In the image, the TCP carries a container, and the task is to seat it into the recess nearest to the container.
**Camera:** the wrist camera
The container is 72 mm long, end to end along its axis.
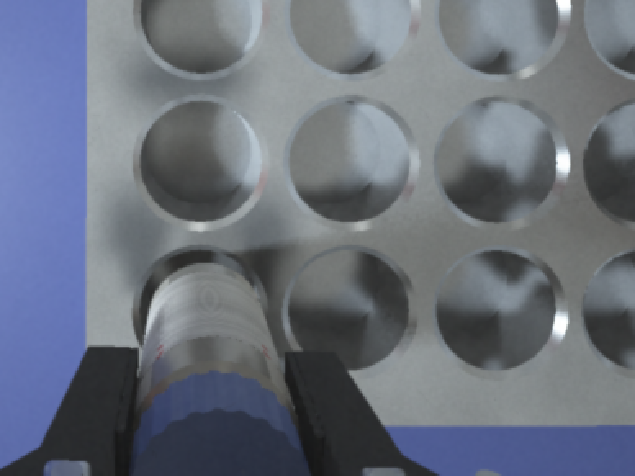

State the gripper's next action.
Move the container 1.4 mm left. Then guide it straight in.
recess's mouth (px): [200, 313]
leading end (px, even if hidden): [205, 316]
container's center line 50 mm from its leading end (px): [213, 421]
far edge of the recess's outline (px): [204, 374]
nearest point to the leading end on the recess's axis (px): [200, 316]
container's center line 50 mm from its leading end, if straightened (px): [213, 420]
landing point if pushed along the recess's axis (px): [205, 313]
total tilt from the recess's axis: 0.3°
